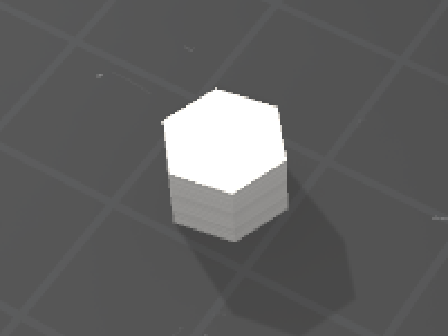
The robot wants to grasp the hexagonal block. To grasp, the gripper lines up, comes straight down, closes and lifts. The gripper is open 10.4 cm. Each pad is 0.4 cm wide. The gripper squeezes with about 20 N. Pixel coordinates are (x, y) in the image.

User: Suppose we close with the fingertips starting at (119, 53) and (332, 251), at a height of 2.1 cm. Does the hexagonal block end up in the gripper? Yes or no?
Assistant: Yes
